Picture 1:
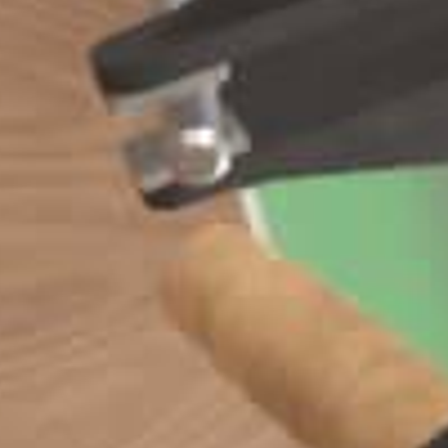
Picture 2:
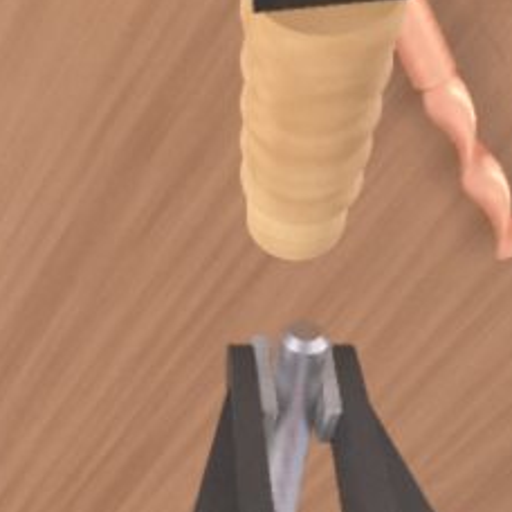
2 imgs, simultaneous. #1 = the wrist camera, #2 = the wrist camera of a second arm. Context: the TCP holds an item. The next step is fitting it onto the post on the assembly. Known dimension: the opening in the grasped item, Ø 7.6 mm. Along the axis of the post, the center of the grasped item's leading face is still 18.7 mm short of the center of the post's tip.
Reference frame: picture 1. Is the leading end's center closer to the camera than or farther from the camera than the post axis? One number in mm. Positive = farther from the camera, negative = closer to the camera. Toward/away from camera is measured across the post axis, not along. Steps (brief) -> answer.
Picture 1: leading end at [210, 277], post at [198, 162]
Picture 2: leading end at [295, 217], post at [305, 330]
Let g be the gap along the axis, d the offset away from picture 1's camera, and s the offset to the right in picture 1
s ≈ -0.4 mm
In picture 1 it looks 12.0 mm out along the axis: 0.48 g + 0.88 d = 12.0
In picture 2 it looks 14.3 mm out along the axis: 0.77 g - 0.06 d - 0.64 s = 14.3
Solving: g = 18.5 mm, d = 3.5 mm
Final answer: 3.5
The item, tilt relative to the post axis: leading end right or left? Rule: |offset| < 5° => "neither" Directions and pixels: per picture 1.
Left
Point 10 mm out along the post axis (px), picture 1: [204, 206]
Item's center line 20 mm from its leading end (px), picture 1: [320, 366]
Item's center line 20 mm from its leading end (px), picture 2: [307, 125]
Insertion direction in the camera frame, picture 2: [0.00, 0.80, 0.60]
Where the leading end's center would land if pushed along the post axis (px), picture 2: [280, 326]
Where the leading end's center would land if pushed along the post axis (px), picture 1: [198, 190]
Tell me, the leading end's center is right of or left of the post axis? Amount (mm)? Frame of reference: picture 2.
3.6 mm left
